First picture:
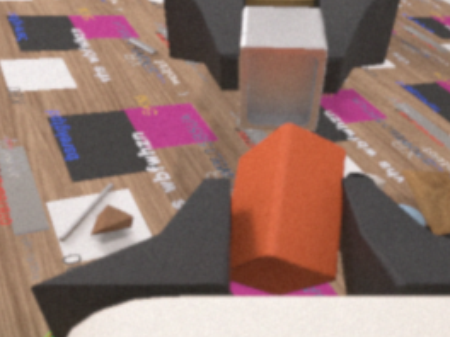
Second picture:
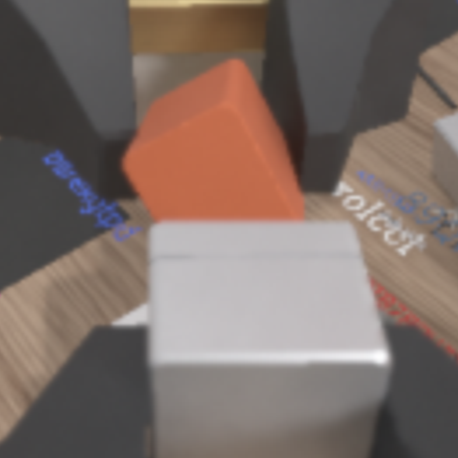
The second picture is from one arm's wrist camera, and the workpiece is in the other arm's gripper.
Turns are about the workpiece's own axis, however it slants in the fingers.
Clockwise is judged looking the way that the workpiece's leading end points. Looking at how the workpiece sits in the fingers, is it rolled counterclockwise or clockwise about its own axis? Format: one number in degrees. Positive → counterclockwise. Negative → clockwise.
-29.1

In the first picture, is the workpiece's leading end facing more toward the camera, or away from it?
Away
